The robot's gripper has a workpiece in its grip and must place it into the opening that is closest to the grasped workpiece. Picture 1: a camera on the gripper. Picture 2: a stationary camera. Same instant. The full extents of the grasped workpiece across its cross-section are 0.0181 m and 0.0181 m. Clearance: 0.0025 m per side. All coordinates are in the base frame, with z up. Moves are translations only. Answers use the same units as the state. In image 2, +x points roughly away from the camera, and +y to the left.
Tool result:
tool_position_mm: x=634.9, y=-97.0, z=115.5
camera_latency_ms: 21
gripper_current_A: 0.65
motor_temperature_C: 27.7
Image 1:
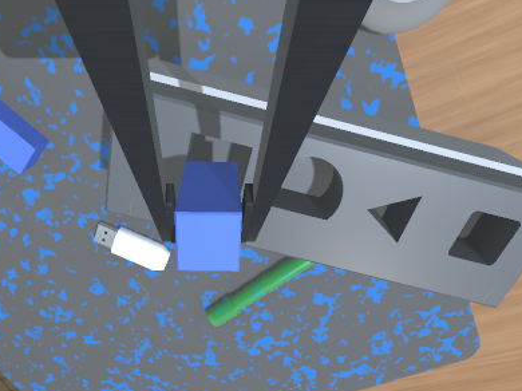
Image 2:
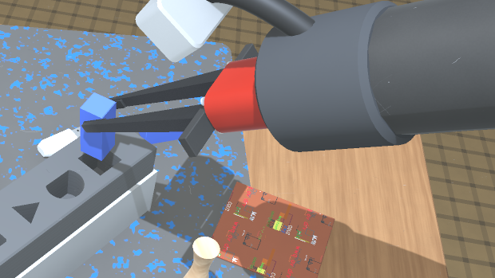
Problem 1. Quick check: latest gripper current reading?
0.65 A

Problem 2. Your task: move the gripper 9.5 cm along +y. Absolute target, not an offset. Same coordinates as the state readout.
x=634.9, y=-2.0, z=115.5

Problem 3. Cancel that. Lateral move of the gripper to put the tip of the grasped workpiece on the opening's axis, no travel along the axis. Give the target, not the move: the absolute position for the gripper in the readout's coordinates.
x=632.8, y=-99.1, z=115.5
